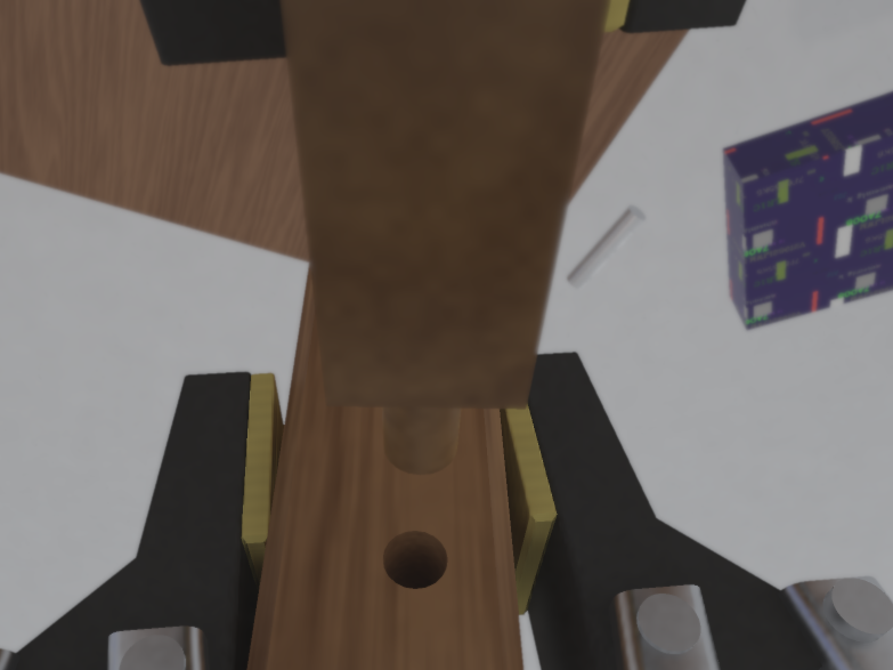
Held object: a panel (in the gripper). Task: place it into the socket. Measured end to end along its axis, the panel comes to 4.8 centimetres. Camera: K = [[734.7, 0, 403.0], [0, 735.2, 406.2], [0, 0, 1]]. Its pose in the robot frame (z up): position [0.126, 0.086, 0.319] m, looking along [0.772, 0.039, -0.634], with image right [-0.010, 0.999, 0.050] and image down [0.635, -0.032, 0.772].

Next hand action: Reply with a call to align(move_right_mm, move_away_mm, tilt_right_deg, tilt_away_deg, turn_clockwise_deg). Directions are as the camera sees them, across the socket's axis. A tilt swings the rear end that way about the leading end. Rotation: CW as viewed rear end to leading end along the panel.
align(0.0, 0.2, 0, 0, 0)
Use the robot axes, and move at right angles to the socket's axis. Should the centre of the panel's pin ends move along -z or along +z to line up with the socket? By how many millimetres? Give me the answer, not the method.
0 mm
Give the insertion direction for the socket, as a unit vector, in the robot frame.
[1.00, 0.00, 0.02]
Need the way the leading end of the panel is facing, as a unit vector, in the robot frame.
[1.00, 0.00, 0.02]
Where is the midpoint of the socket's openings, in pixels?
[415, 357]
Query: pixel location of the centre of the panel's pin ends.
[419, 237]
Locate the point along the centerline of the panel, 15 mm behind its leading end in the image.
[424, 59]
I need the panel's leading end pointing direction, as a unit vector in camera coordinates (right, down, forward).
[-0.01, 0.65, 0.76]
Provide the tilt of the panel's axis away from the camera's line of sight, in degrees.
53°
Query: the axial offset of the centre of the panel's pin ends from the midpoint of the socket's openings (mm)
15 mm
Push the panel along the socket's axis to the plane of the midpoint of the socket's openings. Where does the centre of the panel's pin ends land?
[415, 358]
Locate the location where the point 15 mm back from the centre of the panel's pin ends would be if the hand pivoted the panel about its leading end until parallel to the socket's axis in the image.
[425, 59]
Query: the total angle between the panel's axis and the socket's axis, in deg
0°
